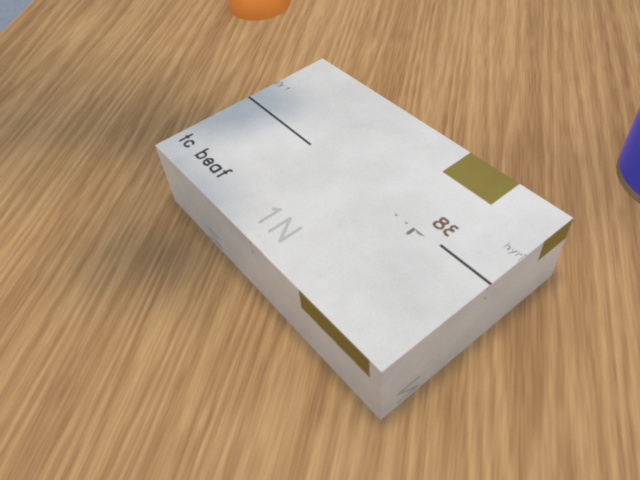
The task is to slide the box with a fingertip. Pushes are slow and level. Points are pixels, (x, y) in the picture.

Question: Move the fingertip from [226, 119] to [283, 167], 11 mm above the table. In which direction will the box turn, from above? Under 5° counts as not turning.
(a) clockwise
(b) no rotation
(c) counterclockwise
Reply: b
